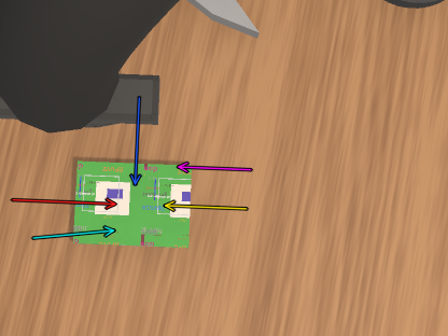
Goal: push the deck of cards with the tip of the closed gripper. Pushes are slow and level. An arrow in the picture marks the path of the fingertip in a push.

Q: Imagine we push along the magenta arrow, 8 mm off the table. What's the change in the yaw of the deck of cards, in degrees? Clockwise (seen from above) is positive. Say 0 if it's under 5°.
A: -9
